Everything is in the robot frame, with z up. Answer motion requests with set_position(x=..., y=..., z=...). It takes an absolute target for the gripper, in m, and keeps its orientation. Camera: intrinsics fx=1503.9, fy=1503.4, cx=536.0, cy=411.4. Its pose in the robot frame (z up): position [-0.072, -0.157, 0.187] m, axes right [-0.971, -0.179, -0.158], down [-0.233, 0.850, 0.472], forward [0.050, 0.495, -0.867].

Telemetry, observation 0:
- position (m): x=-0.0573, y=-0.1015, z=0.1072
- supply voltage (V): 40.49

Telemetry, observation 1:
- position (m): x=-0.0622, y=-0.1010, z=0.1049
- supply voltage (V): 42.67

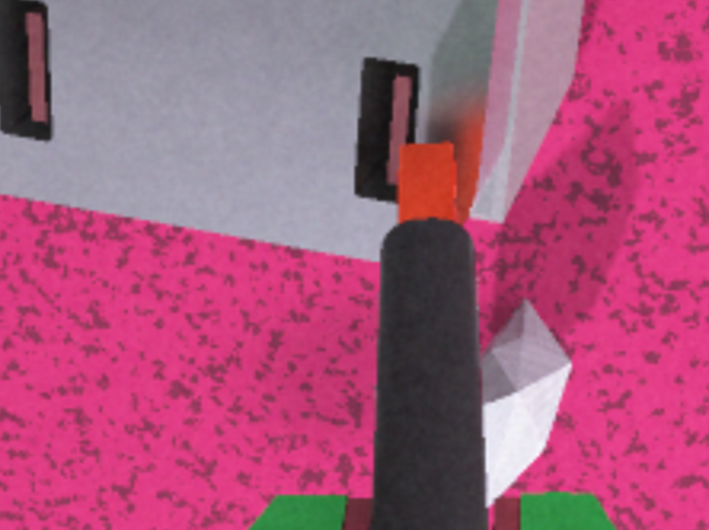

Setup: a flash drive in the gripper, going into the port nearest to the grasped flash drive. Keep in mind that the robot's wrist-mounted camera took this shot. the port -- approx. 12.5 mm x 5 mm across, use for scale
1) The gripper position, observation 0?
x=-0.0573, y=-0.1015, z=0.1072

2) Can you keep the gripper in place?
set_position(x=-0.0622, y=-0.1010, z=0.1049)

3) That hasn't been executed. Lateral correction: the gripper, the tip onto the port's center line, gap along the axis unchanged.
set_position(x=-0.0572, y=-0.1056, z=0.1049)
